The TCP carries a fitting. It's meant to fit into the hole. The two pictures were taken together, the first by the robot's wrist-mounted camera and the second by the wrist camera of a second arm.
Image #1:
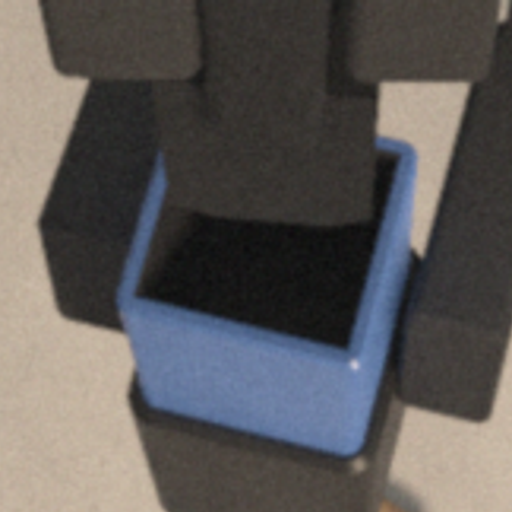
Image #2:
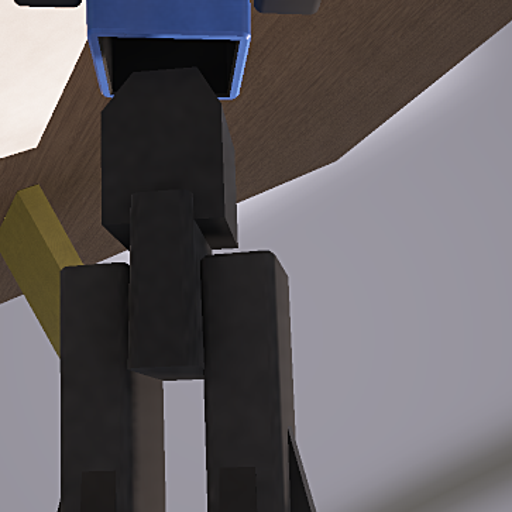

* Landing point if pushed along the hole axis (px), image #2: (170, 61)
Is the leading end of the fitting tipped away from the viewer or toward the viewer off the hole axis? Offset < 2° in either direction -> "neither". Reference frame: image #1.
Toward
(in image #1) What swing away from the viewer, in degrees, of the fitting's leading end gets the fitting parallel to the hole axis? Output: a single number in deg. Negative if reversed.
3
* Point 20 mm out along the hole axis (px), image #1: (256, 70)
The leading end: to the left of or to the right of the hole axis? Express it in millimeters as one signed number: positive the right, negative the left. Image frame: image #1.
0.9
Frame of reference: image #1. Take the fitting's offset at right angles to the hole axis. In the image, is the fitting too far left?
No
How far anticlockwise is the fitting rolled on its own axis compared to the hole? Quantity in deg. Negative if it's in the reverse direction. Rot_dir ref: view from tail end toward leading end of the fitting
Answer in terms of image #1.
11
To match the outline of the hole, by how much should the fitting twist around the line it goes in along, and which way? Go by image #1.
Clockwise, 11°.
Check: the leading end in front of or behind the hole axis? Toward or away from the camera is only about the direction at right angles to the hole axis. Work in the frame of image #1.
Behind
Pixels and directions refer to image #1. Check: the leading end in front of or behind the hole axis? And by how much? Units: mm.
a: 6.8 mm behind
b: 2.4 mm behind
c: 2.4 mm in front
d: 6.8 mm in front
b
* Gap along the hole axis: 3.2 mm
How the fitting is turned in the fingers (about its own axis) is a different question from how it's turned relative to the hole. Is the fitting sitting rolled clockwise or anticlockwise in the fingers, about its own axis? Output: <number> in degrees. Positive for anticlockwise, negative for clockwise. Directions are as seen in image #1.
-5
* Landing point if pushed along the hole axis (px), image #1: (278, 195)
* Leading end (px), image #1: (277, 173)
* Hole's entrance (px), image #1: (269, 224)
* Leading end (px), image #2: (171, 84)
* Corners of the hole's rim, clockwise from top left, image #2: (100, 38), (237, 41), (227, 96), (112, 94)
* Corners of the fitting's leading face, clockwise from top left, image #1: (228, 122), (332, 131), (326, 225), (220, 216)
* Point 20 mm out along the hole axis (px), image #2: (172, 218)
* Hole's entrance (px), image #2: (169, 69)
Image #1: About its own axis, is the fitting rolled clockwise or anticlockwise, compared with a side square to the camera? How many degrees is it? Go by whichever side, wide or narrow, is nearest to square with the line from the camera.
Clockwise, 5°
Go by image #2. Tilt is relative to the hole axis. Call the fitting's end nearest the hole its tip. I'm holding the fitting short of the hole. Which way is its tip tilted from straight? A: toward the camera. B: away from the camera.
B
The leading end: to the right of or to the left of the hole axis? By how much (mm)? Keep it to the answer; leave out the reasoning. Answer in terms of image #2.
Right, 0.1 mm
